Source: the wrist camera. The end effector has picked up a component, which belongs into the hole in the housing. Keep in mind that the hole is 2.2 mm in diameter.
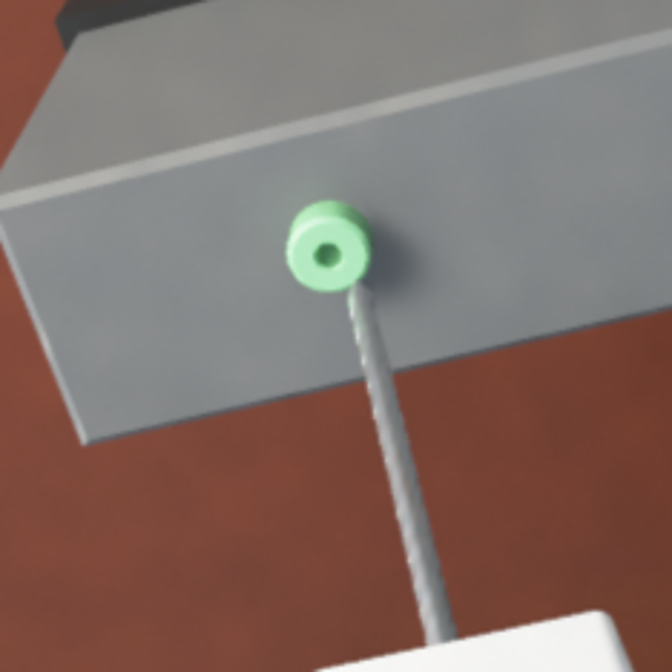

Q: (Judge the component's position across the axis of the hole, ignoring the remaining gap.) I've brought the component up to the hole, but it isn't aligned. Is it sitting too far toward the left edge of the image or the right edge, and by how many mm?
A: The right edge, 2 mm
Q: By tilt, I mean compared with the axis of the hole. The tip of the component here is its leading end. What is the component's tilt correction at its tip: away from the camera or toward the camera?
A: The tip needs 2° away from the camera.
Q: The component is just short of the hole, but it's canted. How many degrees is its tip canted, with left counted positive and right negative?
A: +10°
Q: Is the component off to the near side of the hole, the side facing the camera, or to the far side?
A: near
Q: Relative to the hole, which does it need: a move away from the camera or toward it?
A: away
